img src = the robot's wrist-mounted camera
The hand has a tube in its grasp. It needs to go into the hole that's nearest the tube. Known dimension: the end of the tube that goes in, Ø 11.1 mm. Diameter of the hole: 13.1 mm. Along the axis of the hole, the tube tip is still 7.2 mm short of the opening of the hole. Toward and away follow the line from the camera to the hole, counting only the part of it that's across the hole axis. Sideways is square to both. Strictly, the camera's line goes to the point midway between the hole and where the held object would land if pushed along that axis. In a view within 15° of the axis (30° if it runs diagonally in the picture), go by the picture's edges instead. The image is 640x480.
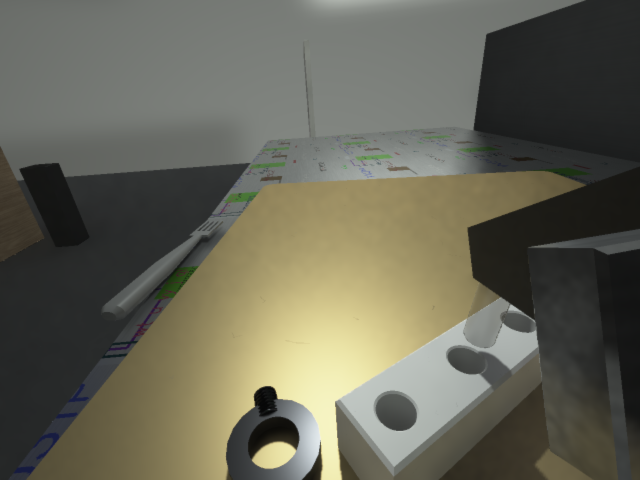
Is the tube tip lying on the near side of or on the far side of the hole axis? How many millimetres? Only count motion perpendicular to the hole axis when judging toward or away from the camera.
5 mm to the far side
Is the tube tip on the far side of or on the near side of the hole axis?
far side
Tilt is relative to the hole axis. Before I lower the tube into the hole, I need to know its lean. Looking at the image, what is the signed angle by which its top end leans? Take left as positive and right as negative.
-6°
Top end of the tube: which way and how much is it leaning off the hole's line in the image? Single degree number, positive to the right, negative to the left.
6°
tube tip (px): [478, 337]
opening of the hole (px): [466, 359]
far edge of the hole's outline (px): [468, 347]
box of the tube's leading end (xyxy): [464, 328, 493, 348]
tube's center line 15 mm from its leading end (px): [489, 307]
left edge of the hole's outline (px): [447, 353]
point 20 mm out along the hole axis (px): [473, 316]
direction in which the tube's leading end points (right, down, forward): [-0.02, 0.88, 0.48]
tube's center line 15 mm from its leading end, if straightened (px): [484, 305]
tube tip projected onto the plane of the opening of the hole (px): [475, 352]
